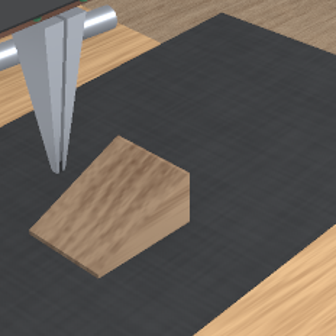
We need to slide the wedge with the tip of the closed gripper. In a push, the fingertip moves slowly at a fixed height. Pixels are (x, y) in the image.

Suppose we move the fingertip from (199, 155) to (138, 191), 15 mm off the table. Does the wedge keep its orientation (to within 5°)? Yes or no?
Yes
